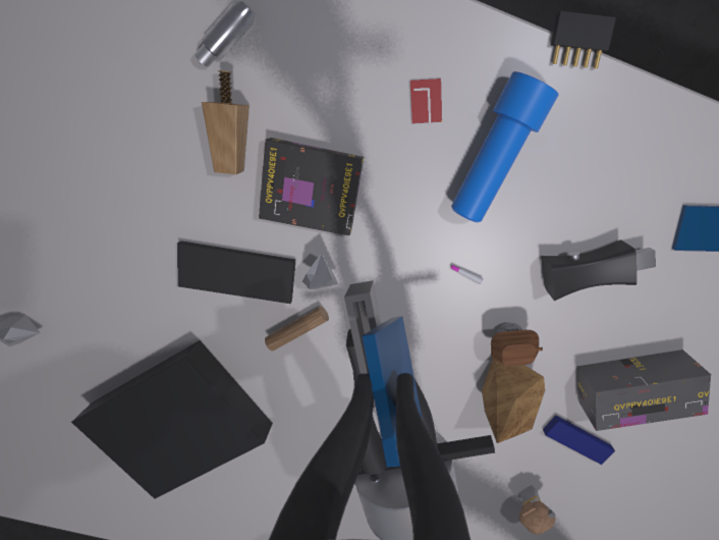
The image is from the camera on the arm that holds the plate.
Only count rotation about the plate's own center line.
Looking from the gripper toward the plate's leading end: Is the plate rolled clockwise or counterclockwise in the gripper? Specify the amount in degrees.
counterclockwise, 11°

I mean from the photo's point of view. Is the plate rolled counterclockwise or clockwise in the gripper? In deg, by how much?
counterclockwise, 11°

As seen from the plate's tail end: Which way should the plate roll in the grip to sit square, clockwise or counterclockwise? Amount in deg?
clockwise, 11°

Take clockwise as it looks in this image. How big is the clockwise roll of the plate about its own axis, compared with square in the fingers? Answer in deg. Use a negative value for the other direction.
-11
